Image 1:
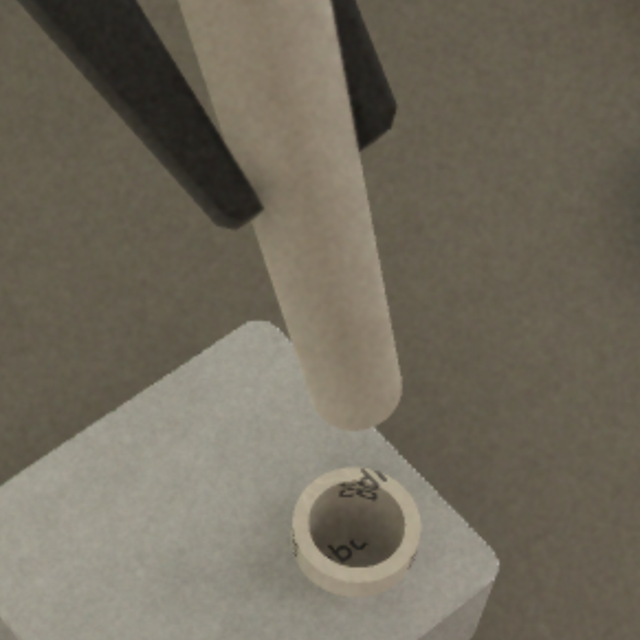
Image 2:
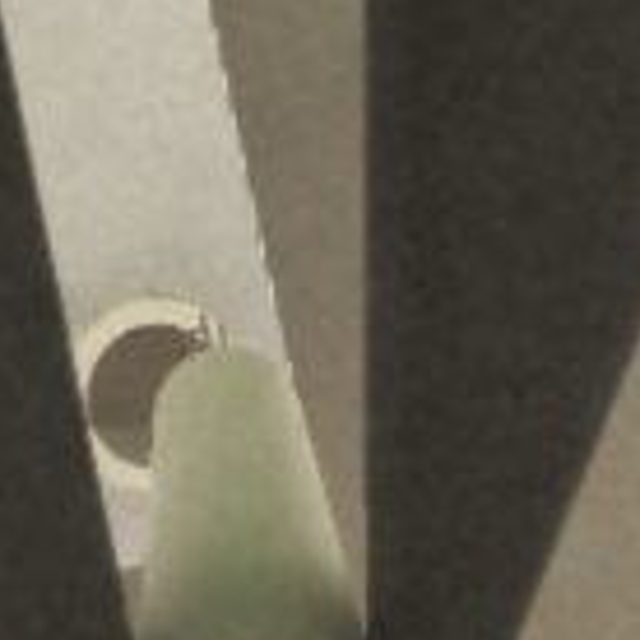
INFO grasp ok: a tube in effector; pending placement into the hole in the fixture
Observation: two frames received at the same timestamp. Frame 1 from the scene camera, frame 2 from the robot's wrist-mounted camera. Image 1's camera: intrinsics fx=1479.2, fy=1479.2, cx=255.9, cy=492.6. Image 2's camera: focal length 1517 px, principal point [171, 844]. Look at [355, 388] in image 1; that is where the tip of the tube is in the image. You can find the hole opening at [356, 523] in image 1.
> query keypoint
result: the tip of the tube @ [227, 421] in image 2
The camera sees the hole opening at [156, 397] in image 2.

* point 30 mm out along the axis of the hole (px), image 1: [372, 430]
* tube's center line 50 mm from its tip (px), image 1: [307, 202]
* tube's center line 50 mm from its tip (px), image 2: [249, 631]
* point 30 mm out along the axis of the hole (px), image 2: [221, 460]
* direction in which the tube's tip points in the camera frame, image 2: [0.01, -0.49, 0.87]
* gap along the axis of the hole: 35.2 mm
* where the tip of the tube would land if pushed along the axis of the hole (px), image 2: [148, 353]
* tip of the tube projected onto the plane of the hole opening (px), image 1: [339, 501]
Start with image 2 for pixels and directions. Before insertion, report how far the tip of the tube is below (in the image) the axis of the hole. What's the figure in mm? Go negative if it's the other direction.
-4.7
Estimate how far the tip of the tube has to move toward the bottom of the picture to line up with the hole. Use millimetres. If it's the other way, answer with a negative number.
4.7
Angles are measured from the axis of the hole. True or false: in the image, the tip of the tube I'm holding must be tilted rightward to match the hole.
False
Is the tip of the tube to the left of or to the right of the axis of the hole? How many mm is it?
left, 0.9 mm
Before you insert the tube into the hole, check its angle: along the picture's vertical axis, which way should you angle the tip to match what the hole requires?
Down
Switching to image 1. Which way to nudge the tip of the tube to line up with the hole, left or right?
right
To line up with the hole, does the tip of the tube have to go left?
no
